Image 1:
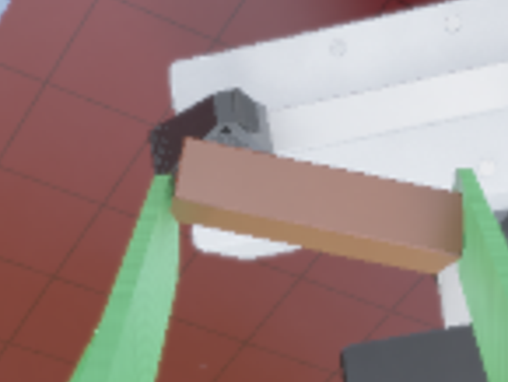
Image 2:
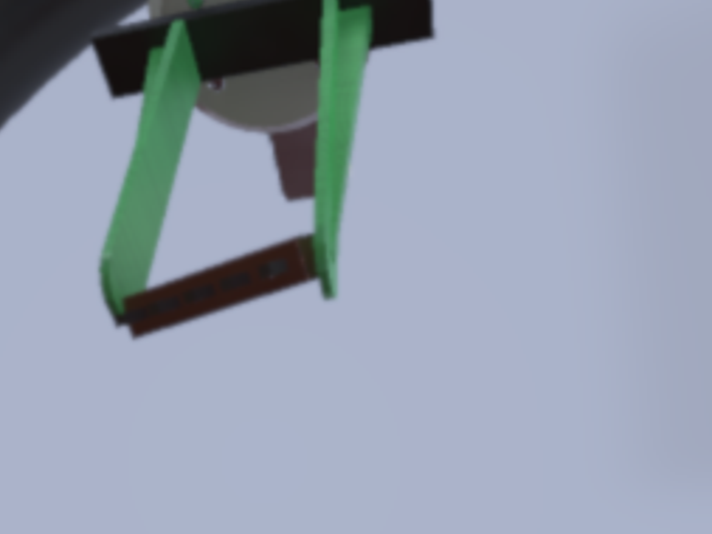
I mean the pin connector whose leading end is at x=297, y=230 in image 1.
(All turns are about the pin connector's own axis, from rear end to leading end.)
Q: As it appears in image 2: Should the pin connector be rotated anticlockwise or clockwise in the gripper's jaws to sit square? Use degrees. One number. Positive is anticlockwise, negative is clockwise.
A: -11
